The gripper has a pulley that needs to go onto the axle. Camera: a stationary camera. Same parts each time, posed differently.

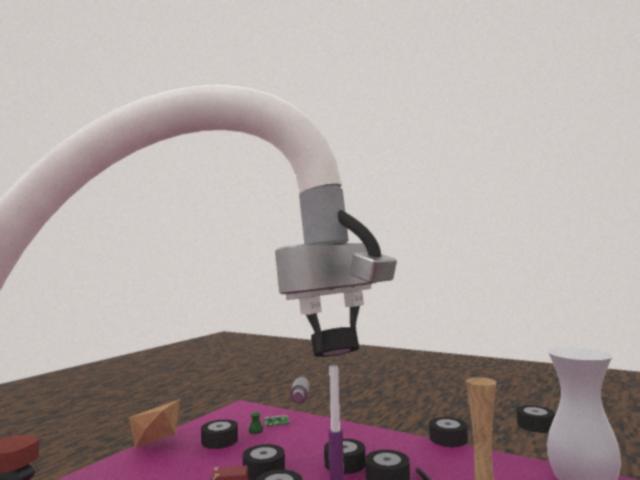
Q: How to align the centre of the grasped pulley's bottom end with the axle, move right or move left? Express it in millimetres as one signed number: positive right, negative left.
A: -4
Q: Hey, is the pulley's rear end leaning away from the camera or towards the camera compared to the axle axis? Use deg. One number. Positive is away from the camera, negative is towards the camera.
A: 21
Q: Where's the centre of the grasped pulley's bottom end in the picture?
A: [336, 352]
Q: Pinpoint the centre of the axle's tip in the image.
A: [333, 366]
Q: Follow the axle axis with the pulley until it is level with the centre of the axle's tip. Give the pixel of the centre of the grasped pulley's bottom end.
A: [337, 365]

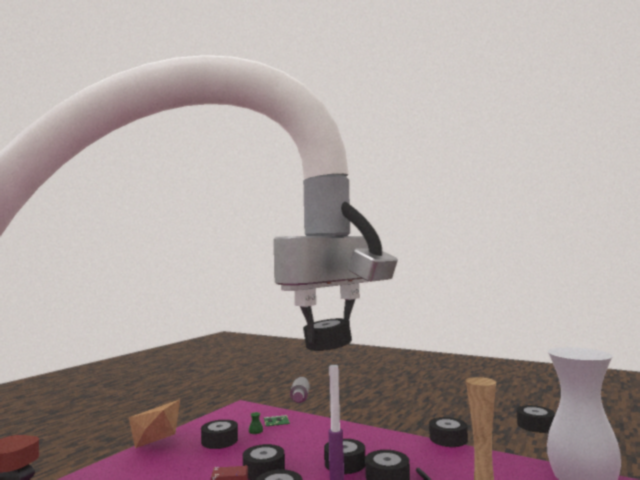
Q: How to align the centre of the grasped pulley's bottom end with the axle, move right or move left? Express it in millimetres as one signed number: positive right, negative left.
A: 4
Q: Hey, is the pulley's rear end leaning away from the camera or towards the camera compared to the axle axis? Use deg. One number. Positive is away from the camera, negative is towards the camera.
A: -3
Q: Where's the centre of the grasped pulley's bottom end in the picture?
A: [329, 343]
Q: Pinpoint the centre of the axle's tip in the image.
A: [333, 366]
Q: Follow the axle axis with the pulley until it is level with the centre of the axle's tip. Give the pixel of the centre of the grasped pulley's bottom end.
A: [329, 366]

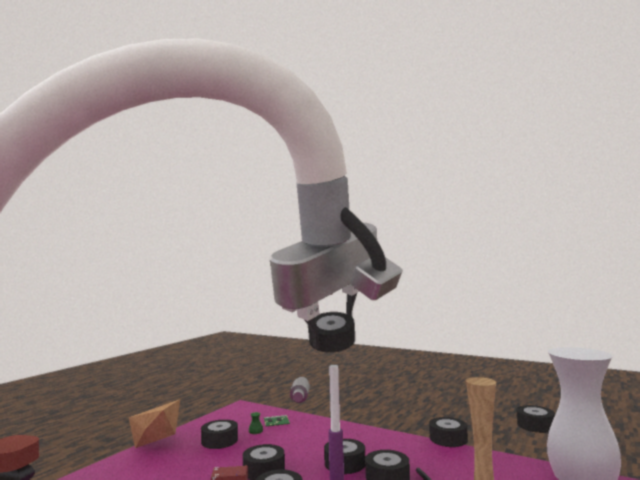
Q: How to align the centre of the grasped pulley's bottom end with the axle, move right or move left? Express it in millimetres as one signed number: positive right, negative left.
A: 1
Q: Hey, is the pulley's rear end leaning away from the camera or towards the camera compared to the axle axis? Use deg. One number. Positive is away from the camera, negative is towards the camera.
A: -19
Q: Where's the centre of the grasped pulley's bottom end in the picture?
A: [332, 340]
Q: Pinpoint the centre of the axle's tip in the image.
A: [333, 366]
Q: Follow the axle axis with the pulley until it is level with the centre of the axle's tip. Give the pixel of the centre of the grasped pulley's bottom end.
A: [333, 365]

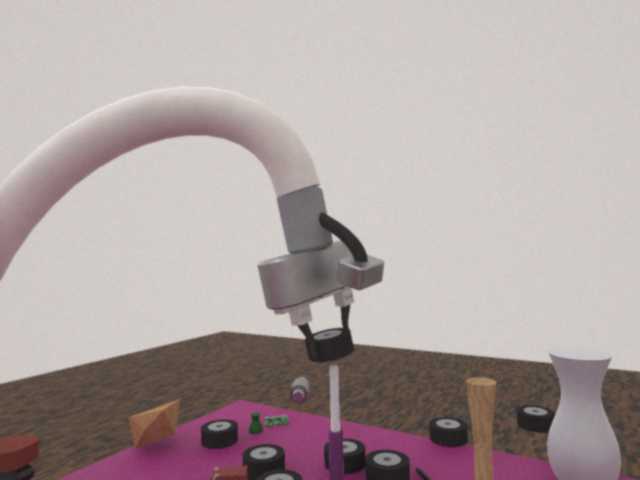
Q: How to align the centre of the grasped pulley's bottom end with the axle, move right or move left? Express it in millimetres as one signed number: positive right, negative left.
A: 2
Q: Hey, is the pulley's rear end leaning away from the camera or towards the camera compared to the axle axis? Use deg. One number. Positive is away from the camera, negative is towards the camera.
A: -4
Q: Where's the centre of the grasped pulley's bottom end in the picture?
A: [331, 354]
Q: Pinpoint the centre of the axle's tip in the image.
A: [333, 366]
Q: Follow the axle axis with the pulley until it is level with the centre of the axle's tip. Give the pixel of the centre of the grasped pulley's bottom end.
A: [331, 366]

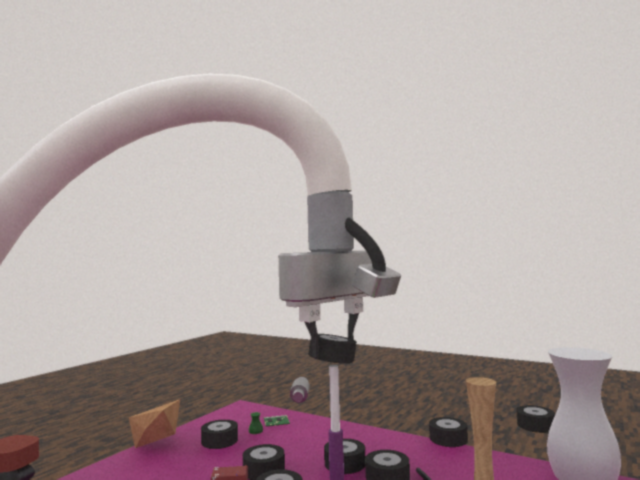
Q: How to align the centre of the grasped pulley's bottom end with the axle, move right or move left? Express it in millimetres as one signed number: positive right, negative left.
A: 3
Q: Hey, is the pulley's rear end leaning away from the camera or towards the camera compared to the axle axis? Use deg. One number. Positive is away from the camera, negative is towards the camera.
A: 3
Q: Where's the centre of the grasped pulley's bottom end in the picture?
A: [331, 357]
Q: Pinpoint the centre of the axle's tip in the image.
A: [333, 366]
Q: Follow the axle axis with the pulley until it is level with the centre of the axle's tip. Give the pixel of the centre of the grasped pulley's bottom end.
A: [331, 365]

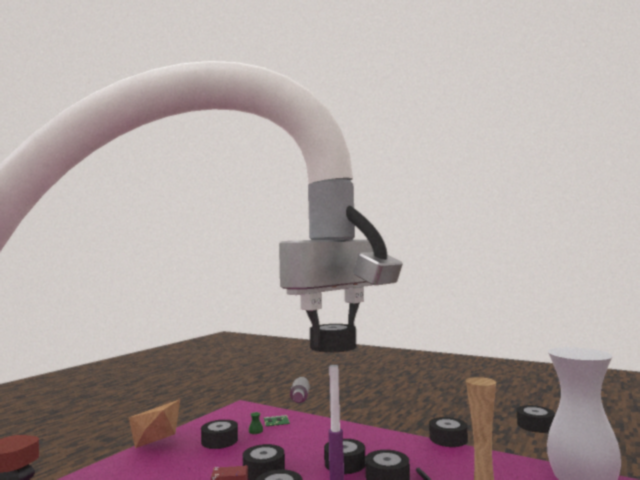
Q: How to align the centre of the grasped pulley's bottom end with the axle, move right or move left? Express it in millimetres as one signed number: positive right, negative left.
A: 0
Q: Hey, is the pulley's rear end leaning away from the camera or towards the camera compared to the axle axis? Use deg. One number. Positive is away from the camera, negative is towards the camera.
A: 0
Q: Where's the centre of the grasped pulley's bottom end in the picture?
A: [333, 347]
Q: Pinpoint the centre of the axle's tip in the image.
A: [333, 366]
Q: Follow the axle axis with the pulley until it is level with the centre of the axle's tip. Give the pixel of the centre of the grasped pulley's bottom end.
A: [333, 366]

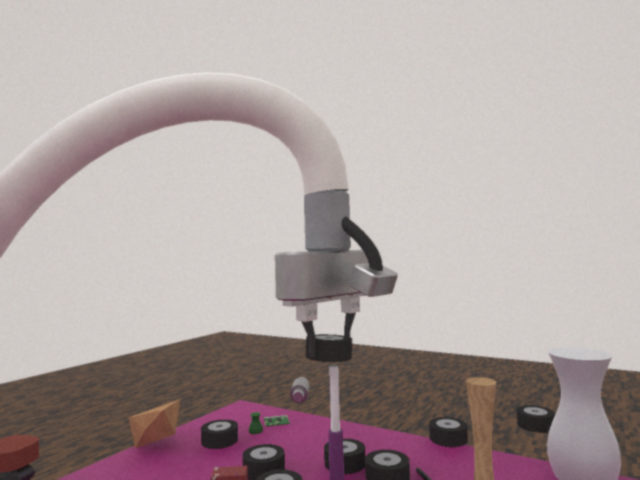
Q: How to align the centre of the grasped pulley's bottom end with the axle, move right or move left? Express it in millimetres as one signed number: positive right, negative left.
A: 5
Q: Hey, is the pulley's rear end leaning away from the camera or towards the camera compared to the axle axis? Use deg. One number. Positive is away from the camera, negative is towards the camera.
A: 3
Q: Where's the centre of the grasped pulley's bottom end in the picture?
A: [328, 357]
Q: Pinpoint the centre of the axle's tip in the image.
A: [333, 366]
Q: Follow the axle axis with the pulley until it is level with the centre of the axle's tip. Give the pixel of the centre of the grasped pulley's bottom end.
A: [328, 365]

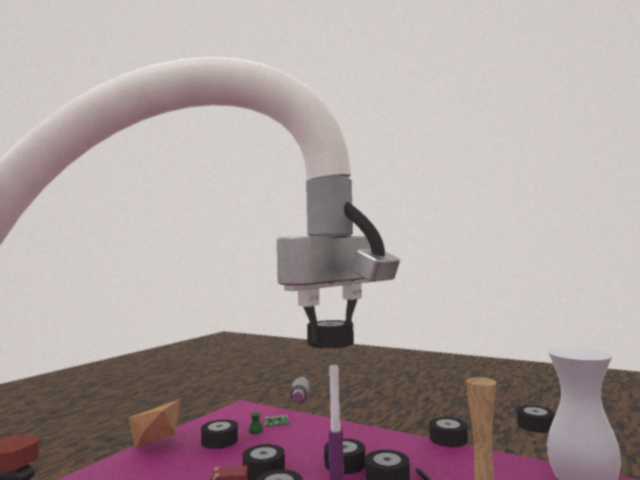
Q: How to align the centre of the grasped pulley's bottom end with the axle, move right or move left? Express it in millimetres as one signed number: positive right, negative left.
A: 3
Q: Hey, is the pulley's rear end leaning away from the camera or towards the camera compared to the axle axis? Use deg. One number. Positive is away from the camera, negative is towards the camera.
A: 0
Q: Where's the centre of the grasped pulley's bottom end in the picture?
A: [330, 343]
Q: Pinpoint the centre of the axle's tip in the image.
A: [333, 366]
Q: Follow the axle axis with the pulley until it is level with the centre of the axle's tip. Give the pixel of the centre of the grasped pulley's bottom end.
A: [331, 365]
